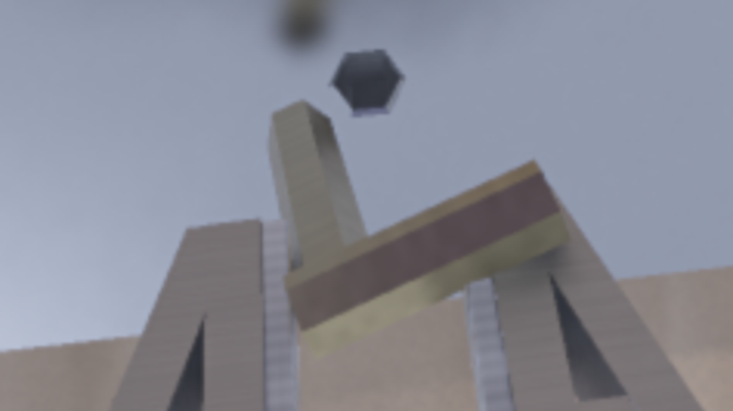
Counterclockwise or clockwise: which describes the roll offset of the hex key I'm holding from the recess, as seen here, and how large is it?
Counterclockwise, 17°.

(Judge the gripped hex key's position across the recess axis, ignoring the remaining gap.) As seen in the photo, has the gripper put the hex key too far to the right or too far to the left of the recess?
It has put it too far to the left.

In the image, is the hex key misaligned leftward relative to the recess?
Yes

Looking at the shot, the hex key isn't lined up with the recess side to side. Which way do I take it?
Right

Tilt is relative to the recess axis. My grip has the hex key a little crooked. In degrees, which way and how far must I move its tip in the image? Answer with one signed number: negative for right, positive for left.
-4°

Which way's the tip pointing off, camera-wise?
Away from the camera.

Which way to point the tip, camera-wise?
Toward the camera.

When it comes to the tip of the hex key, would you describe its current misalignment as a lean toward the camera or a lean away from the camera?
Away
